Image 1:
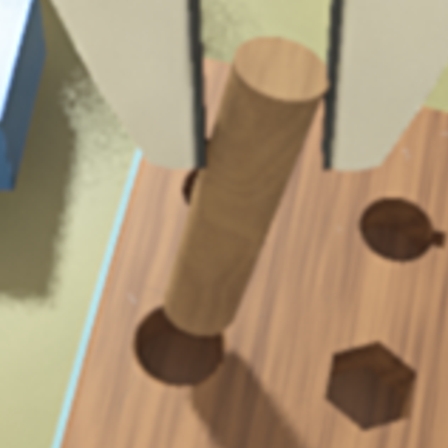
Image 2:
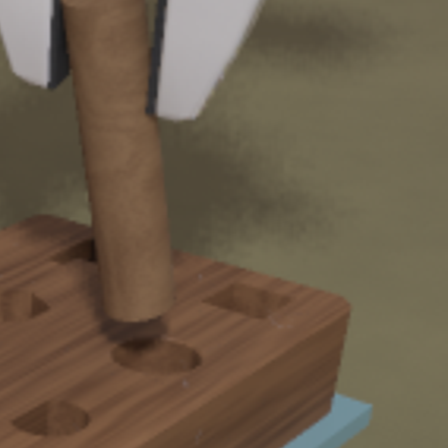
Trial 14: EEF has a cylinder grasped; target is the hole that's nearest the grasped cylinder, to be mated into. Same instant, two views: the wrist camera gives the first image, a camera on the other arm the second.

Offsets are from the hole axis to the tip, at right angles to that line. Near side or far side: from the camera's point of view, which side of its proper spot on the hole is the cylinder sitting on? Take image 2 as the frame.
Near side

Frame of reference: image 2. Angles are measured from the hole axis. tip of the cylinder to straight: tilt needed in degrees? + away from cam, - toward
-7.1°

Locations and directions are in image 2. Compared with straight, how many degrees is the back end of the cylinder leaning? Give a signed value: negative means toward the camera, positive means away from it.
-7.1°

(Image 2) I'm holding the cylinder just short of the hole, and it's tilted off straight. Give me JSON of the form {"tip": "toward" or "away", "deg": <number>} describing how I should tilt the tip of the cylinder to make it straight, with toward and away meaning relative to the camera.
{"tip": "toward", "deg": 7.1}

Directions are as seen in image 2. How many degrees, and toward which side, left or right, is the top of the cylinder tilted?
11.4 degrees, left

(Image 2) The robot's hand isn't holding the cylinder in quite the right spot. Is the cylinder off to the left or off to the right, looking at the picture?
It's off to the left.

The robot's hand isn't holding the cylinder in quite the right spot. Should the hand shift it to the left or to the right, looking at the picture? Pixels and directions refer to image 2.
It should shift it to the right.

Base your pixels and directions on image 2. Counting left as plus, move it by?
-4 mm
